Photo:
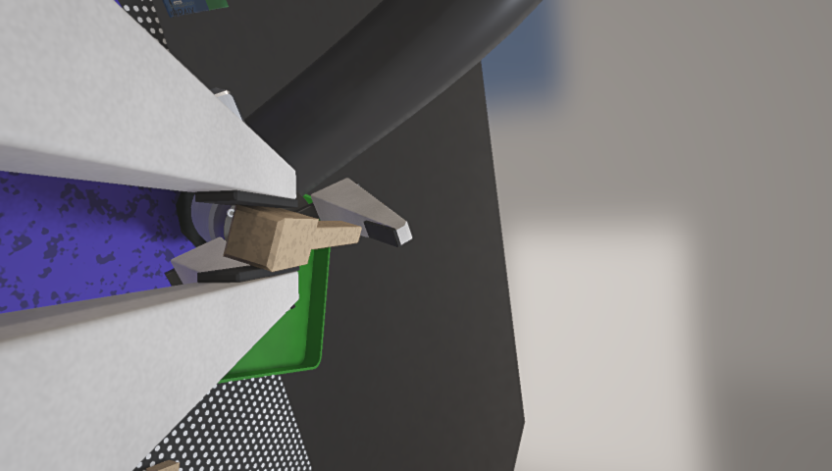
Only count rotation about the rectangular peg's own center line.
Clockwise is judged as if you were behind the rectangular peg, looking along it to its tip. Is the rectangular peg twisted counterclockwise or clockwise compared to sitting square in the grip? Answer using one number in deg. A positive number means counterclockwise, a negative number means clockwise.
-16.9
